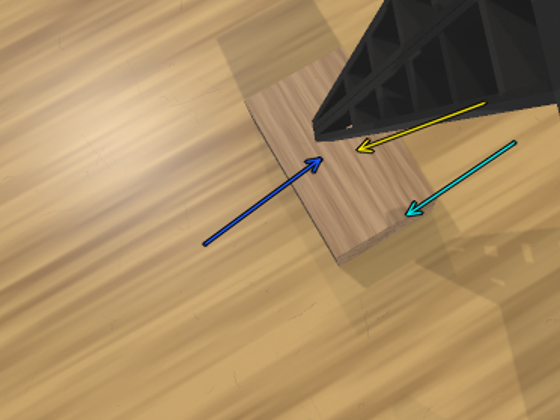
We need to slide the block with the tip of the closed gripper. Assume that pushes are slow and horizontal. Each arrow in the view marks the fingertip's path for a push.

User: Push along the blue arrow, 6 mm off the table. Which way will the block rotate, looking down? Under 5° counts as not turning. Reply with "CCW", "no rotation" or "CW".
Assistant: CW

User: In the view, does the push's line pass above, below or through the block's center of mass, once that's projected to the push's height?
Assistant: Above it

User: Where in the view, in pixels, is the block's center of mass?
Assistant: (340, 158)

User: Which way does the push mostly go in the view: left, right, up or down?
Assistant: right

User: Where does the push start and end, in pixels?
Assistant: From (204, 244) to (319, 159)
